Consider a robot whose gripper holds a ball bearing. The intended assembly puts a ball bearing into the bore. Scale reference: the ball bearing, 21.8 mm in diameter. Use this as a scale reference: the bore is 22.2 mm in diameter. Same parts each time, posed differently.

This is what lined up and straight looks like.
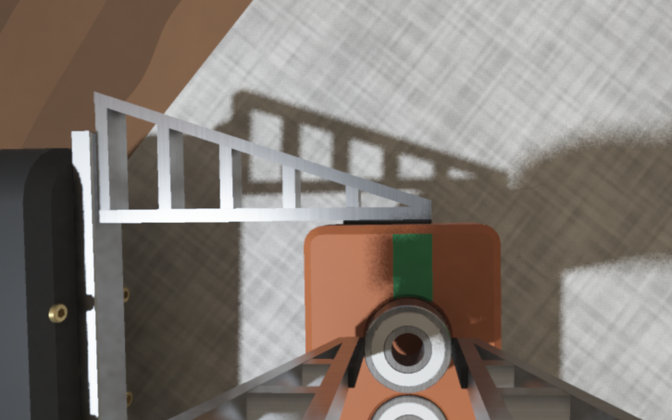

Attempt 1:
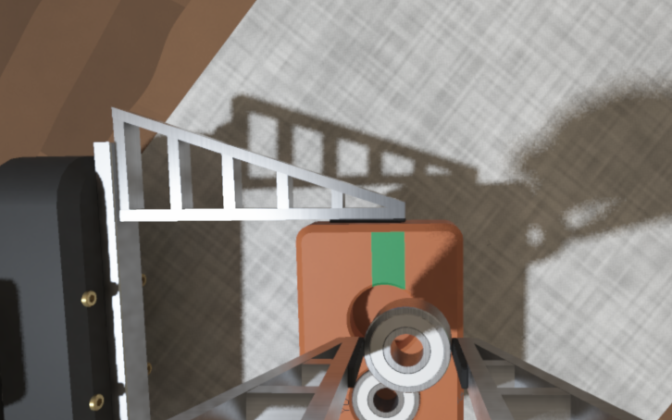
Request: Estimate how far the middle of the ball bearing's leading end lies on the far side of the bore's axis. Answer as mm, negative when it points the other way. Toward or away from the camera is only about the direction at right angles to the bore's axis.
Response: -3.2
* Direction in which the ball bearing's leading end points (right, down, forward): [0.11, -0.09, 0.99]
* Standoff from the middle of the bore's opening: 26.0 mm
